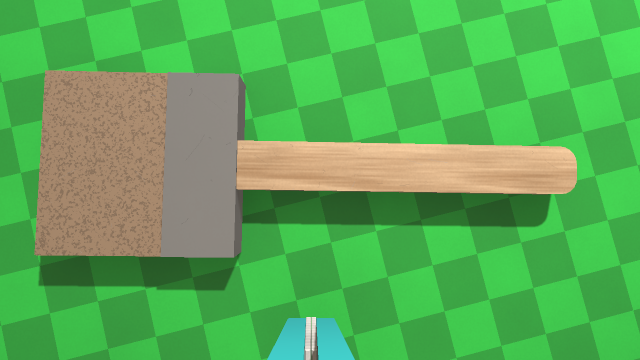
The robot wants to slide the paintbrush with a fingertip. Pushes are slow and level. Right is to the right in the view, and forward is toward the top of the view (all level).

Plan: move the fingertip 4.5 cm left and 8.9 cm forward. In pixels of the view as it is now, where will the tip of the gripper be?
(196, 100)

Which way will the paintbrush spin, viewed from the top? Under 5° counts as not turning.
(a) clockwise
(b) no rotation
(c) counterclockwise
b
